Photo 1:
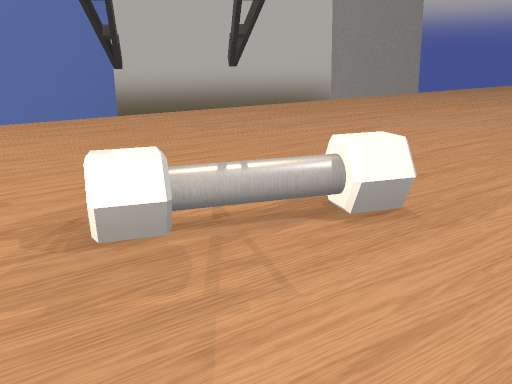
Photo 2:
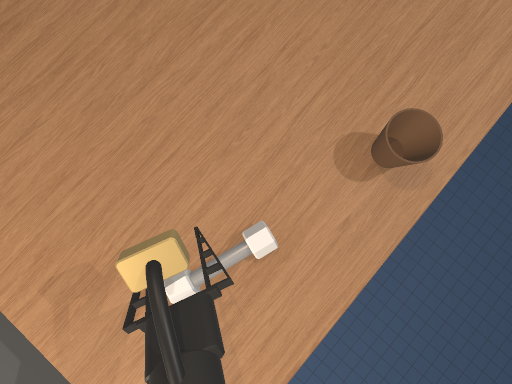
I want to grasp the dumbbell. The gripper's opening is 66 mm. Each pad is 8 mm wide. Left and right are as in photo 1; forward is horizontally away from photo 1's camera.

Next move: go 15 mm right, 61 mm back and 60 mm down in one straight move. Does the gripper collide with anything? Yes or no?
Yes
